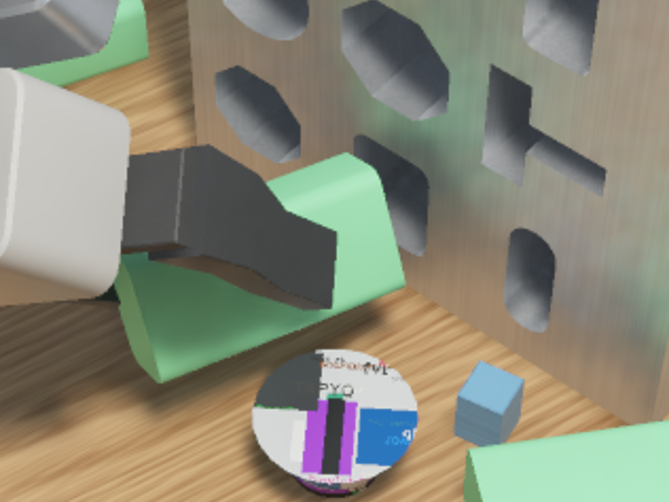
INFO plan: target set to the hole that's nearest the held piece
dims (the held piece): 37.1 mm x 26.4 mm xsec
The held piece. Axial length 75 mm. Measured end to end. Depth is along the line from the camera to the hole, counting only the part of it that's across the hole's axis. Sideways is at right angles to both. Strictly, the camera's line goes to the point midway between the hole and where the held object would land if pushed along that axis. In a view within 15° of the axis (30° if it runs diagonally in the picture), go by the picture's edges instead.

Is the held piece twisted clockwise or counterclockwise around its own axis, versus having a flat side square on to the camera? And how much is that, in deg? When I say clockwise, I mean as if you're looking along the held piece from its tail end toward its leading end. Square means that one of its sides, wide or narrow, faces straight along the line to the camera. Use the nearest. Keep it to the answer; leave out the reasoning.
clockwise, 21.8°

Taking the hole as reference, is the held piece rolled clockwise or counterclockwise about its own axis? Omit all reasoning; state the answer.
counterclockwise

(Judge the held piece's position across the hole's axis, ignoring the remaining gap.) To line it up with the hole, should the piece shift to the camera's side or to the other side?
the other side

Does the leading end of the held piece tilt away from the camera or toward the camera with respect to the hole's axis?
toward

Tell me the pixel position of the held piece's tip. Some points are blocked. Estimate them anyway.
x=374, y=220

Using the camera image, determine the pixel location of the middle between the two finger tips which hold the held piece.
x=244, y=278

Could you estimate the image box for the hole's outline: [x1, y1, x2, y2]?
[352, 128, 430, 261]

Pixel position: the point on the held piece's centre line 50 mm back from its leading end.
x=212, y=282

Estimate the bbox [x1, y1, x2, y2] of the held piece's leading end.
[341, 149, 408, 292]

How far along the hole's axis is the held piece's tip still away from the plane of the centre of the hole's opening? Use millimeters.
12.7 mm

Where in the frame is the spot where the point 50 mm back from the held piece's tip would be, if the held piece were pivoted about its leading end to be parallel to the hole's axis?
x=259, y=328

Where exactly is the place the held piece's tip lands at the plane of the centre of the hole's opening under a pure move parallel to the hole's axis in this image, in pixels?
x=402, y=194

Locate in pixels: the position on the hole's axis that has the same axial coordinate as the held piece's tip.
x=362, y=221
